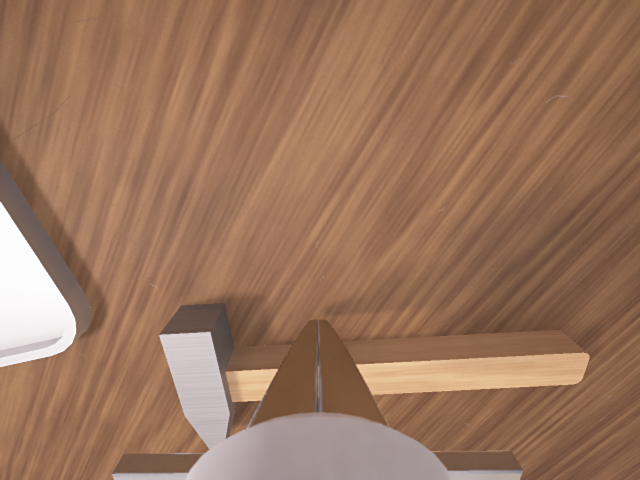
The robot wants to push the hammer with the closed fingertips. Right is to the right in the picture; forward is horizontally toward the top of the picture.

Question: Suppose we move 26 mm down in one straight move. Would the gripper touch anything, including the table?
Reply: Yes

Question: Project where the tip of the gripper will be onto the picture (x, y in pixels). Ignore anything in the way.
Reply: (318, 295)

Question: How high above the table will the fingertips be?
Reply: -19 mm

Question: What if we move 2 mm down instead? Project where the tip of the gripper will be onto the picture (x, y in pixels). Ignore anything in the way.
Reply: (318, 320)

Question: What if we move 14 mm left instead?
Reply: (291, 323)

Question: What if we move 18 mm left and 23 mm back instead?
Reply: (283, 358)
